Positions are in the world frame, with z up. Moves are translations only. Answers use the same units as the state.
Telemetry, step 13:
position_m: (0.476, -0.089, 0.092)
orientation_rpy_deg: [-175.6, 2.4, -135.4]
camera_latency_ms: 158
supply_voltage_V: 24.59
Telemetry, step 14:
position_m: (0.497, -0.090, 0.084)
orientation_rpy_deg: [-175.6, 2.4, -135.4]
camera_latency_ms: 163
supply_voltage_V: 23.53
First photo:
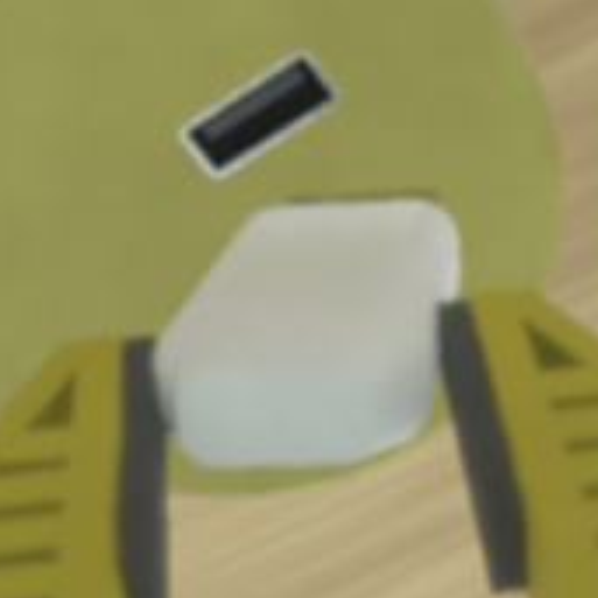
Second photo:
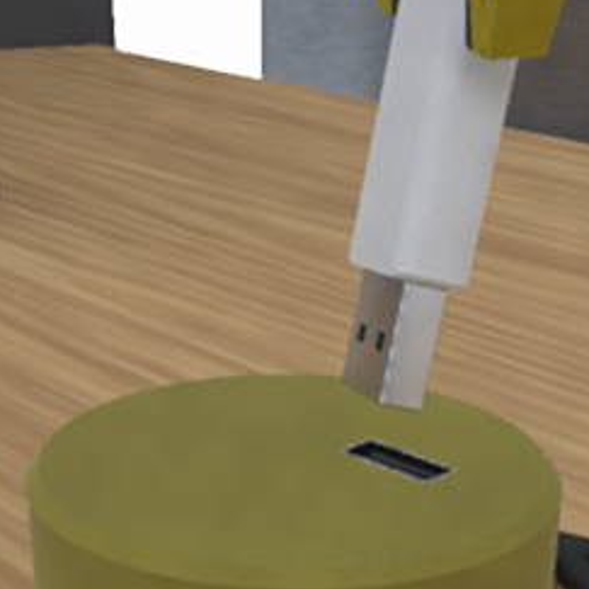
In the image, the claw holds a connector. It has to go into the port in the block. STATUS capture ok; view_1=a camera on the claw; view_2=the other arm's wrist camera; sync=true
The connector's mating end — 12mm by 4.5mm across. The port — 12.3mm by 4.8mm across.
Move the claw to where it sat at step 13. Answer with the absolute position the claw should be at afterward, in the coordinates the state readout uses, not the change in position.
(0.476, -0.089, 0.092)
